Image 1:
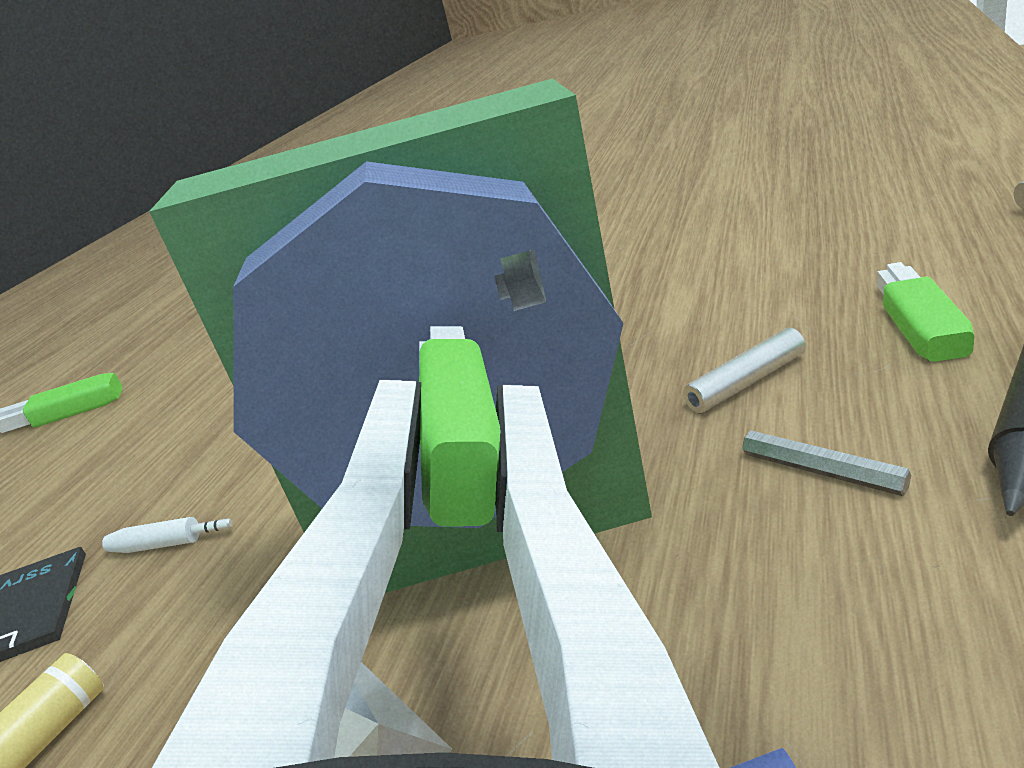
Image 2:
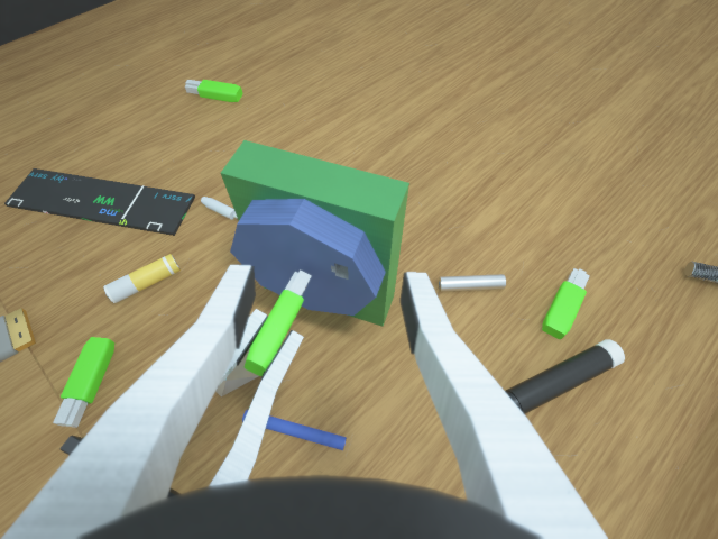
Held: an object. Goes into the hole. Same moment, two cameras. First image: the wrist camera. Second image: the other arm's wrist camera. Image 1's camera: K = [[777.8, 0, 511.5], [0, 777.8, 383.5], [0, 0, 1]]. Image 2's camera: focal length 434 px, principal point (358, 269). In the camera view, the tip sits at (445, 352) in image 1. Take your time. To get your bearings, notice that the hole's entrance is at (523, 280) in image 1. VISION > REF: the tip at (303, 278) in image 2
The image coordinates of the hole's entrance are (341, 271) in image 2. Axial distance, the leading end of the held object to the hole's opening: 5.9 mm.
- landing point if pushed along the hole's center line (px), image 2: (308, 269)
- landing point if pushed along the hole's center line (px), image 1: (443, 340)

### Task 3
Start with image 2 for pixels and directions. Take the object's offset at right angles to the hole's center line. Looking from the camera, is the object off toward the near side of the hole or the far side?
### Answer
Far side

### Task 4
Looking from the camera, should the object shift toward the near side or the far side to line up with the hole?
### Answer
Near side

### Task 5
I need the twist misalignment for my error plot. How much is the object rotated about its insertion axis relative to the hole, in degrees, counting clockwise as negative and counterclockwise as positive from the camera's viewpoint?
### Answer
-17°

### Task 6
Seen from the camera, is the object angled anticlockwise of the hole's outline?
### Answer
No
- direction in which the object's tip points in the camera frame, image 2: [0.33, -0.73, 0.59]
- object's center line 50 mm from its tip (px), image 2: (259, 357)

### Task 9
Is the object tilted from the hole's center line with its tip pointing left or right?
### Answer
right

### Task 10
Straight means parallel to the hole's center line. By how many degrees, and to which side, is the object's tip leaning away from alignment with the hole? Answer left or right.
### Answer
2 degrees, right
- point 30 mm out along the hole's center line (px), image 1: (551, 341)

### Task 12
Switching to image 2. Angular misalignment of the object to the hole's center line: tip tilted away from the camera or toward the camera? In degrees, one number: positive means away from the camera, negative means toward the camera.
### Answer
6

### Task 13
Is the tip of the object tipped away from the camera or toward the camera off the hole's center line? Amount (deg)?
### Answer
away, 6°
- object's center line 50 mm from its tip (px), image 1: (460, 466)

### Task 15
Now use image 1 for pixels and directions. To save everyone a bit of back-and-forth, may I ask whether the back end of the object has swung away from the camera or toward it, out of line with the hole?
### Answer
Toward

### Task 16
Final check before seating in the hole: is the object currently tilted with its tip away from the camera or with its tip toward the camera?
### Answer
It is tilted with its tip 6° away from the camera.
